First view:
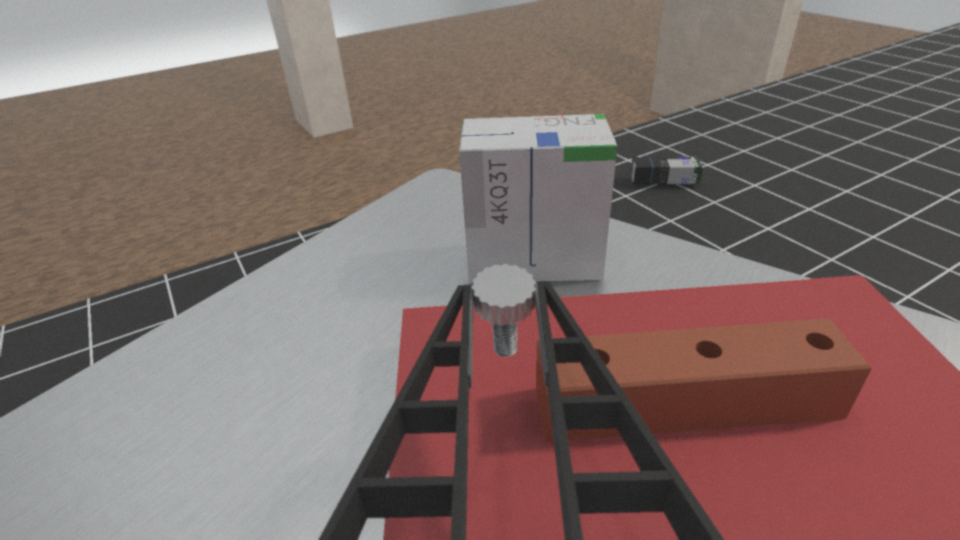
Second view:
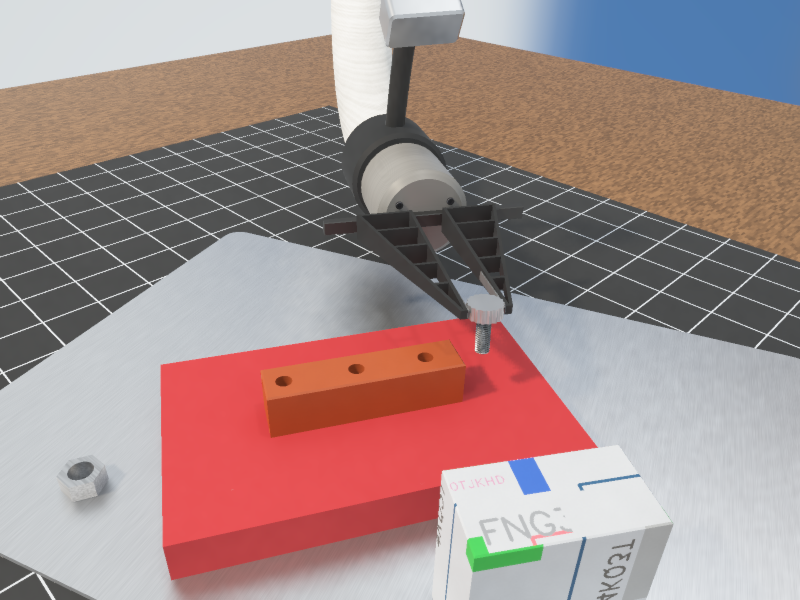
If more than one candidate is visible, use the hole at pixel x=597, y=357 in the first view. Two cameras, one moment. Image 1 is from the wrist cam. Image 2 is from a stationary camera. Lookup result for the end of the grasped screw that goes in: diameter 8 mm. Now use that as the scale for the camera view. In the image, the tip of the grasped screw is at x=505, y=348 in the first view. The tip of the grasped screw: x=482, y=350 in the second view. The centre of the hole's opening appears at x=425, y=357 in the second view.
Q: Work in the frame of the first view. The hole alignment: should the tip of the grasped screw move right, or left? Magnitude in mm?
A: Right, 30 mm

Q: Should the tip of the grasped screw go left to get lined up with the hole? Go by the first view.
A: No

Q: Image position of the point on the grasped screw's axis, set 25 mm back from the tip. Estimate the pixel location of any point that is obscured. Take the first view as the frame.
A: x=504, y=293

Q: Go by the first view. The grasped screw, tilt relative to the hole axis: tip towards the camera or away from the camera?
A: Away

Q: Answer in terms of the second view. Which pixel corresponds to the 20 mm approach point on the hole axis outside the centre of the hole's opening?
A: x=427, y=325

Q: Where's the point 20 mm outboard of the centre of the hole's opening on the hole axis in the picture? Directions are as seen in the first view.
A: x=601, y=311

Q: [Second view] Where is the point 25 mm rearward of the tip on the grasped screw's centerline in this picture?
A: x=484, y=308

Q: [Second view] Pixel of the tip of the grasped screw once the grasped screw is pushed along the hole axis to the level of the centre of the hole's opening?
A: x=481, y=353

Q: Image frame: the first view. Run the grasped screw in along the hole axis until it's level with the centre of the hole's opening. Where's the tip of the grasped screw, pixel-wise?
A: x=505, y=353

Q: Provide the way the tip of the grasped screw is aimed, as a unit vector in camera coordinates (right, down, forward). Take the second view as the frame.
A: [0.00, 0.88, 0.47]

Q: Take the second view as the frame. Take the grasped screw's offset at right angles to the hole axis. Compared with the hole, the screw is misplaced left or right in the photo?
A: Right

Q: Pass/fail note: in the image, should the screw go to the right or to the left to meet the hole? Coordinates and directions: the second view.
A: To the left
